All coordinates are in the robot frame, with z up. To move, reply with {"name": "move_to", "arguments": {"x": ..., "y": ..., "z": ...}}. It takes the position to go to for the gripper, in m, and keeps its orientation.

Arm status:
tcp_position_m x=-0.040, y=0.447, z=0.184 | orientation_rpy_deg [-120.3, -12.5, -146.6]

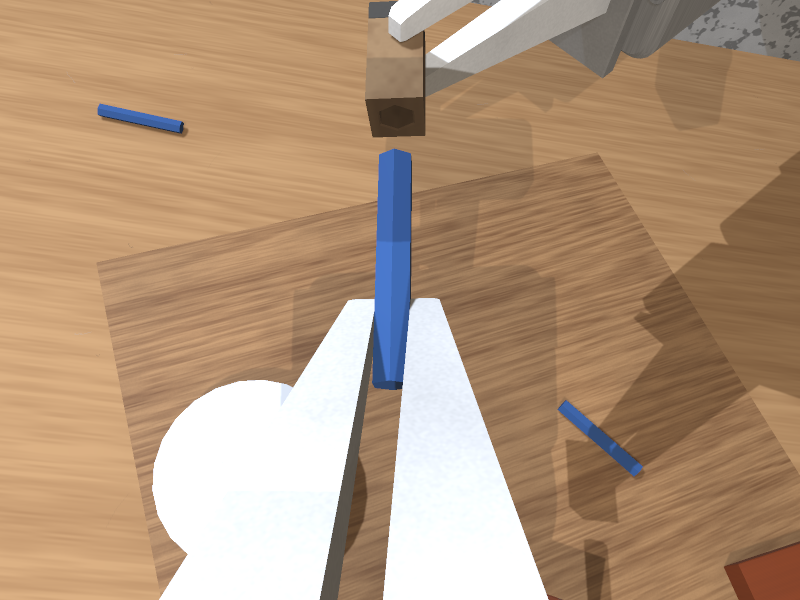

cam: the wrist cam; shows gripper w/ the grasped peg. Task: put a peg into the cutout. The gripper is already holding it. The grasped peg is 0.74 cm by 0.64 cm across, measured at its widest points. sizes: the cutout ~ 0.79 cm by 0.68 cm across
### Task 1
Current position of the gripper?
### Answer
x=-0.040, y=0.447, z=0.184
